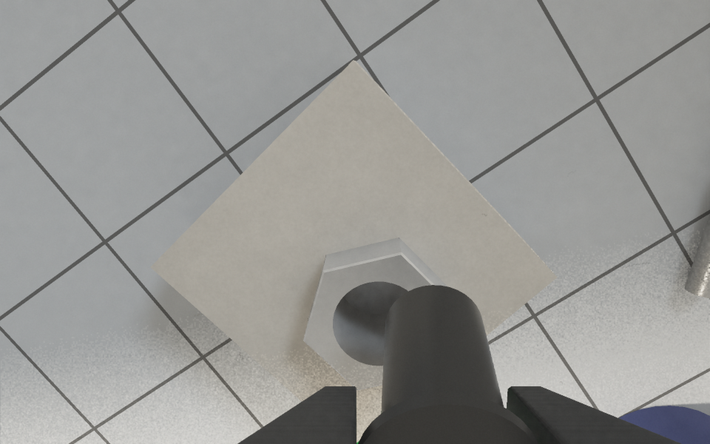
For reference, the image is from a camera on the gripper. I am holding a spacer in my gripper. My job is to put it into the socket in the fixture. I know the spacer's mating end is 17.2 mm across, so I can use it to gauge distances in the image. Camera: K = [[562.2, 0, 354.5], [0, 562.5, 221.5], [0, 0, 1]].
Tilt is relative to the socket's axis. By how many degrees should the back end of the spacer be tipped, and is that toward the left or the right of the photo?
4°, toward the right.
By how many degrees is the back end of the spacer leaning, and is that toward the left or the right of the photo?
4°, toward the left.
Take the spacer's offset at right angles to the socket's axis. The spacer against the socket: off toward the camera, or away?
toward the camera
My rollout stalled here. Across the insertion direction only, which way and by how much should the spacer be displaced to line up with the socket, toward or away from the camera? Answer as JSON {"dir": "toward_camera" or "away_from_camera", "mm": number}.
{"dir": "away_from_camera", "mm": 5.8}
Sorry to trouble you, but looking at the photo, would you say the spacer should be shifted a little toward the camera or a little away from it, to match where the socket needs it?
away
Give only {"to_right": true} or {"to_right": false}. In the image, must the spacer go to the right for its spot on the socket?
{"to_right": false}
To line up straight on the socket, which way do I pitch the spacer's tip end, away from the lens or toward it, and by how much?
Away from the lens, 6°
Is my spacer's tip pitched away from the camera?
No.
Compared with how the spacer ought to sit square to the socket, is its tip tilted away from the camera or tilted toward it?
Toward it
